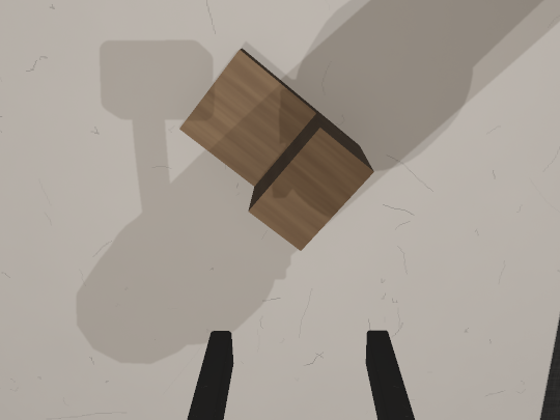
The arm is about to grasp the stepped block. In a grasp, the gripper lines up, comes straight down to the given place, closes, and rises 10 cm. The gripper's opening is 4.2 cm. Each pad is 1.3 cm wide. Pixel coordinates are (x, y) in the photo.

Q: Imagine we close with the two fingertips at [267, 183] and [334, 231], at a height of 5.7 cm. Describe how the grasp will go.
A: The fingers miss it, and close on air.
